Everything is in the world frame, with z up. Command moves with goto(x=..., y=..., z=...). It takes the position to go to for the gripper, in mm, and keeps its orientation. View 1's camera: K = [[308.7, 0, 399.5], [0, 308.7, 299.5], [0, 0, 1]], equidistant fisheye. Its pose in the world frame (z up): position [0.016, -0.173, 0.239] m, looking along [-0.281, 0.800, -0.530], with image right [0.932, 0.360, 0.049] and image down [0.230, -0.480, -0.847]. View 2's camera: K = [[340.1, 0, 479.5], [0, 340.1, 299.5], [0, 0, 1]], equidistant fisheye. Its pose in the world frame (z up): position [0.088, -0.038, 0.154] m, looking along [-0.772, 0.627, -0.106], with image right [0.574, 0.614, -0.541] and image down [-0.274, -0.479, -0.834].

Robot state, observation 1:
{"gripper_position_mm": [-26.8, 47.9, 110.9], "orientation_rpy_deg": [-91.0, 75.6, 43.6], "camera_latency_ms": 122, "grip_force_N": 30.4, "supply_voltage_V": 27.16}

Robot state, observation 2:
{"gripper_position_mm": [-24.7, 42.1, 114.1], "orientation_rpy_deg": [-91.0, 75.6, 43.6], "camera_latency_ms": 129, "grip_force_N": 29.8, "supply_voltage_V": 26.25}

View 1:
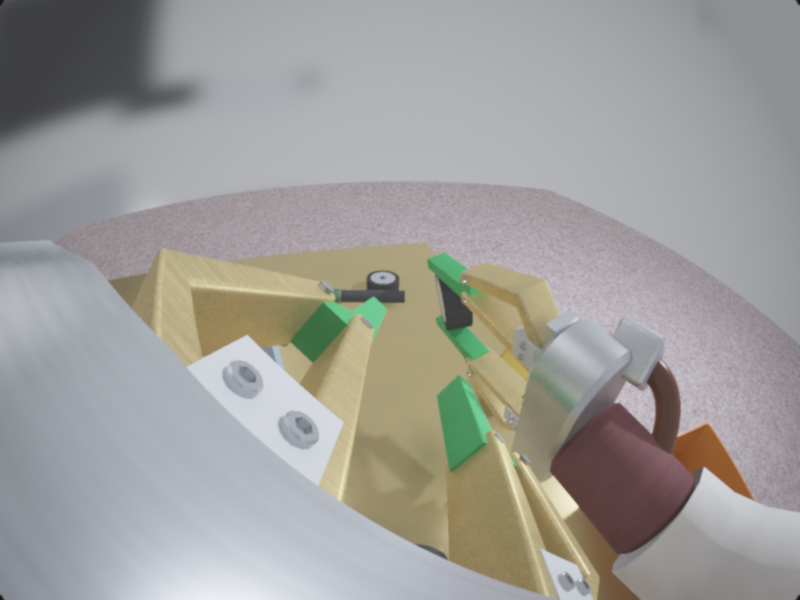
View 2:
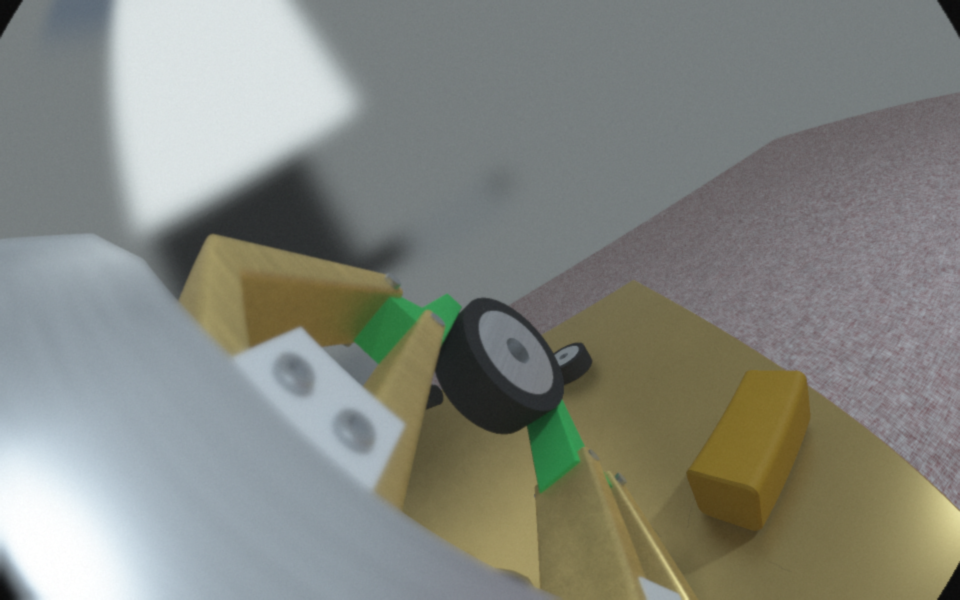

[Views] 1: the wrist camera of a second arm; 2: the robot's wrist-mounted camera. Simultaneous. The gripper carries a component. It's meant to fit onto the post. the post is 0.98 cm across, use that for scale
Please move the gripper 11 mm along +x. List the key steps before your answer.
Now at [-24.7, 42.1, 114.1]
Move by [11.0, 0.0, 0.0]
x: -24.7 + 11.0 = -13.7
y: 42.1 + 0.0 = 42.1
z: 114.1 + 0.0 = 114.1
Answer: goto(x=-13.7, y=42.1, z=114.1)
